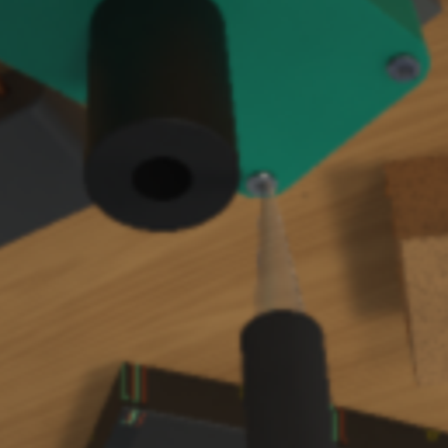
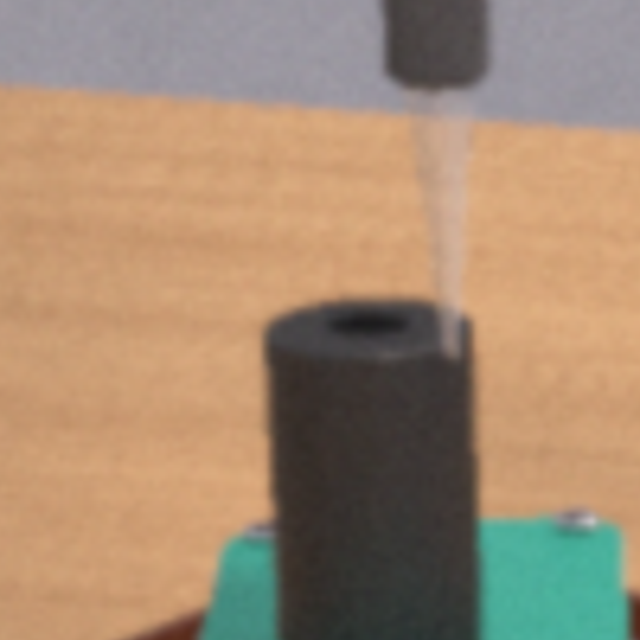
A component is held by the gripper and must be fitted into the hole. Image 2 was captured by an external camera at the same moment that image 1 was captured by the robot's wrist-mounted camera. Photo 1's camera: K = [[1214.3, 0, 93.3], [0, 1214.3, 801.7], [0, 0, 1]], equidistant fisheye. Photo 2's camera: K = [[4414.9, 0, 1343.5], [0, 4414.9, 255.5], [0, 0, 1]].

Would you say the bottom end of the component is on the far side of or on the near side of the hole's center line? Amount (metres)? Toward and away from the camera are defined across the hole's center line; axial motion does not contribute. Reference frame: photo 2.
0.0121 m to the near side
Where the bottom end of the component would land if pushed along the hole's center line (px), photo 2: (450, 354)
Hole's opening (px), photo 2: (368, 324)
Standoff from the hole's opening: 0.0002 m
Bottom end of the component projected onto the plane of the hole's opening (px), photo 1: (266, 181)
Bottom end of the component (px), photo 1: (266, 182)
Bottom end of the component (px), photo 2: (450, 353)
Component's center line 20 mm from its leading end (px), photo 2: (442, 170)
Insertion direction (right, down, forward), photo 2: [-0.02, 0.96, 0.27]
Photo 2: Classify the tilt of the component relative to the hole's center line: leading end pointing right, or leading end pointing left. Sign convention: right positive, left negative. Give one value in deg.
0
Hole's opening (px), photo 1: (162, 179)
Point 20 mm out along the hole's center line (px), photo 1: (165, 275)
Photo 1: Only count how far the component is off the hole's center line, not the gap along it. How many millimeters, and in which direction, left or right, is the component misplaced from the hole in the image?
14.7 mm, right
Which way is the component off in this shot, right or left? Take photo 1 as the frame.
It's off to the right.
